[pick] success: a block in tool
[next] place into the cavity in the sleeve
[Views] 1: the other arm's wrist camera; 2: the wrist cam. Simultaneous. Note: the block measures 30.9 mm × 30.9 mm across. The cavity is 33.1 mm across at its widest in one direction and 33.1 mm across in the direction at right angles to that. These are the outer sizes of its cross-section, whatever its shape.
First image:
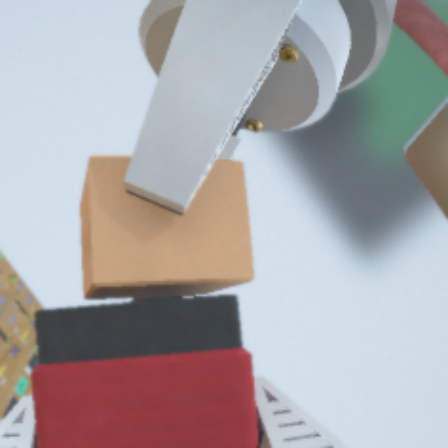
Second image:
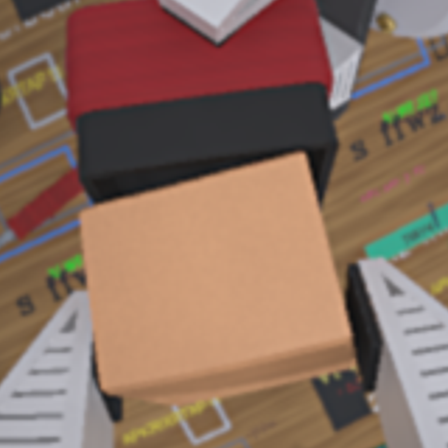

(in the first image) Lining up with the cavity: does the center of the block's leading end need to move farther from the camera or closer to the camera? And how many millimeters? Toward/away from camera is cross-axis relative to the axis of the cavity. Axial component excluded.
0 mm

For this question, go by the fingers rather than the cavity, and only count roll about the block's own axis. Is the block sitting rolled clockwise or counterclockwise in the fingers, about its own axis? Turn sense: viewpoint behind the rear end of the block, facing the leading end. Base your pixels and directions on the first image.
Counterclockwise

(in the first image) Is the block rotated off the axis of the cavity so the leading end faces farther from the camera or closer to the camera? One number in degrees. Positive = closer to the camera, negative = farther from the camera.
-2.8

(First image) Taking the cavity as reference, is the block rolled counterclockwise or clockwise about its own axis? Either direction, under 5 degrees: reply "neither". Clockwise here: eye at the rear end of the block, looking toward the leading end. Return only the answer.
Counterclockwise

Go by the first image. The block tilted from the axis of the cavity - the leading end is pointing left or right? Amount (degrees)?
Left, 1.5 degrees
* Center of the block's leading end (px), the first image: (159, 291)
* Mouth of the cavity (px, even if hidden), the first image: (136, 311)
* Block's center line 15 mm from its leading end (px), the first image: (155, 224)
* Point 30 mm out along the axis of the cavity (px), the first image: (126, 180)
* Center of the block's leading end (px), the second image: (214, 217)
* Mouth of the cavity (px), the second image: (214, 206)
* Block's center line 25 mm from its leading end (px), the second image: (246, 380)
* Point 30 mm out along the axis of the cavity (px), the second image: (241, 393)
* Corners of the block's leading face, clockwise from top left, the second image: (85, 208), (298, 152), (317, 224), (153, 264)
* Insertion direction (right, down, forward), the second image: [-0.15, -0.90, 0.40]
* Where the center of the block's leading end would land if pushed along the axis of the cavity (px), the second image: (211, 194)
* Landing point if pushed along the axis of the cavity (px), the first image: (160, 309)
